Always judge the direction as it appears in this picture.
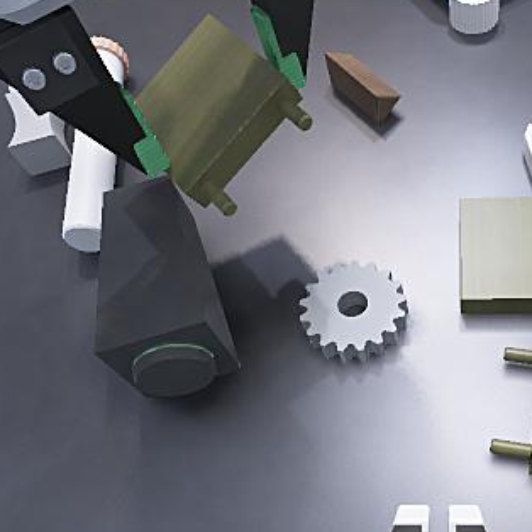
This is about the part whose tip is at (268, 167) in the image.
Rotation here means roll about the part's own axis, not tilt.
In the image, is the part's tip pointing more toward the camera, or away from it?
Toward
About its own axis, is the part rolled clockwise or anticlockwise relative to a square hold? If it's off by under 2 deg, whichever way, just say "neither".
Anticlockwise
